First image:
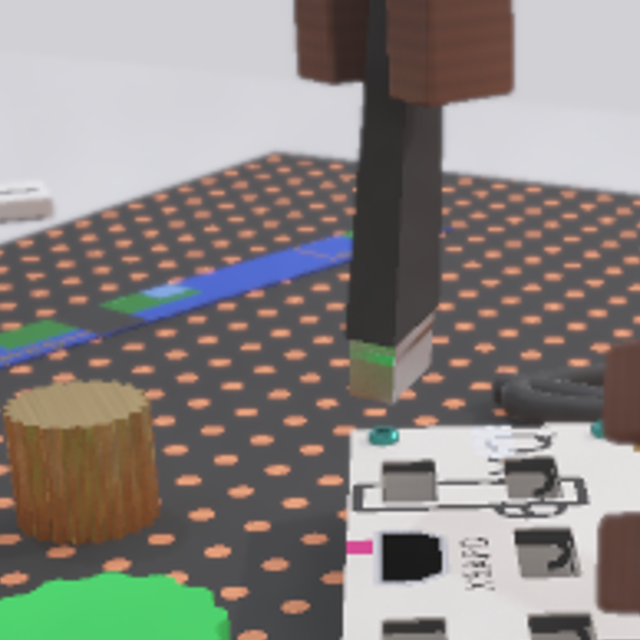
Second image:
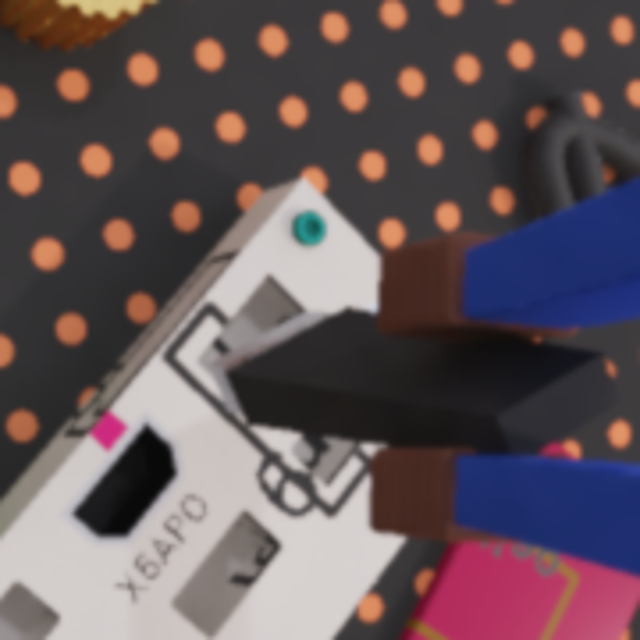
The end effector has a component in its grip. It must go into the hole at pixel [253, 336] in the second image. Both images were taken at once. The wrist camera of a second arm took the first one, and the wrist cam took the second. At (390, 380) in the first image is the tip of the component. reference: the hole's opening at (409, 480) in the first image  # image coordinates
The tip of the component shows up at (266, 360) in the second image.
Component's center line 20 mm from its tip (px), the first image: (396, 257)
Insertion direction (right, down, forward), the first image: [-0.01, 0.91, 0.41]
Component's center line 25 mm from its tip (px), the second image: (351, 374)
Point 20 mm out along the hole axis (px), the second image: (312, 327)
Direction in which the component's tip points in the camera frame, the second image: [-0.47, -0.11, 0.87]
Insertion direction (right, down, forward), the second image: [-0.47, 0.00, 0.88]
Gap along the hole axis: 20.1 mm
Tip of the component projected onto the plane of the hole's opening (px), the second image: (209, 366)
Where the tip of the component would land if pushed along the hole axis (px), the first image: (394, 500)
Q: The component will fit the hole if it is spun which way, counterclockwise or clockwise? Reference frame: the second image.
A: counterclockwise
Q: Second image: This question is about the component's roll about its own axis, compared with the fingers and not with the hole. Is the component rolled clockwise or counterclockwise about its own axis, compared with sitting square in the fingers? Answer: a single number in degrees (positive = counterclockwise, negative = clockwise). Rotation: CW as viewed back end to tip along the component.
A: 31
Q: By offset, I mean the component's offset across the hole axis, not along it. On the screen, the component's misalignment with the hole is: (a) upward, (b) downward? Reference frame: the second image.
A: (b) downward
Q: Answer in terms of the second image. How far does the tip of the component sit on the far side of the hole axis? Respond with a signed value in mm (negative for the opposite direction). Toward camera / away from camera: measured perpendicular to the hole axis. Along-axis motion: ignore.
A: -7.7
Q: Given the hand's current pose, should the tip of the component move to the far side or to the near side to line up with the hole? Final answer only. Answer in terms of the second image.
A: Far side
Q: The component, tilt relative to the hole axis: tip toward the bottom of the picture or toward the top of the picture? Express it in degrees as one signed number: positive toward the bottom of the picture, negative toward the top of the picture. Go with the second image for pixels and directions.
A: -7
